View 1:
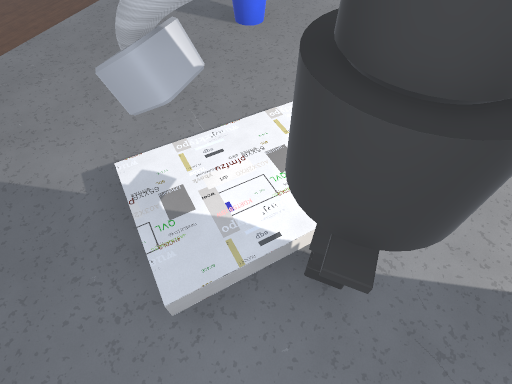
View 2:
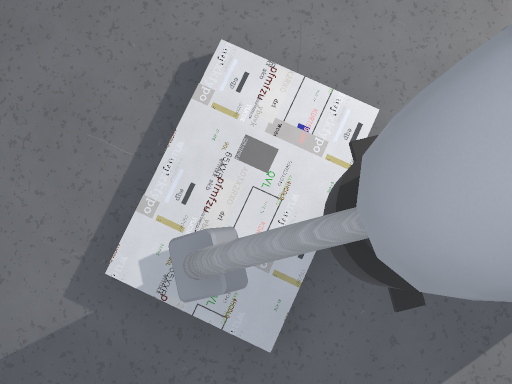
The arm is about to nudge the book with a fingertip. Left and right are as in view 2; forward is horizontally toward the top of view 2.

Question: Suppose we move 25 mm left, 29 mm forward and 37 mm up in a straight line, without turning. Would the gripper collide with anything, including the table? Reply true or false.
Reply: true
